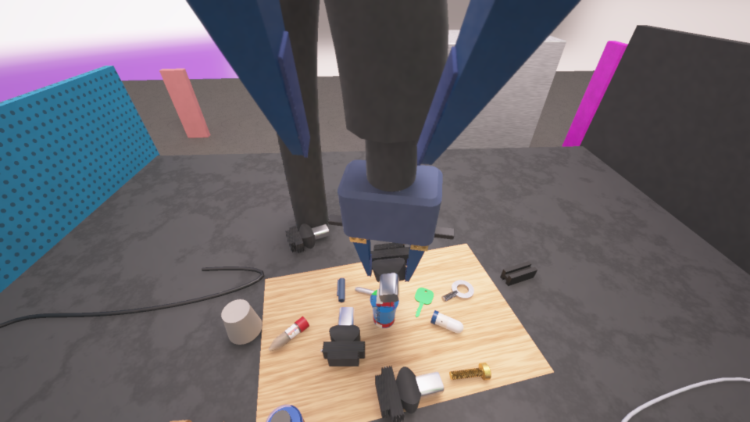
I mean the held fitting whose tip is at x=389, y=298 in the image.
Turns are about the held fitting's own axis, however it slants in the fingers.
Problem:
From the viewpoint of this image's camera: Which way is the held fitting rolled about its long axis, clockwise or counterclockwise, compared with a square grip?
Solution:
counterclockwise
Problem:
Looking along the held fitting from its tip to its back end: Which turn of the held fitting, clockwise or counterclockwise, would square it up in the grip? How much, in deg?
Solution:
clockwise, 13 degrees
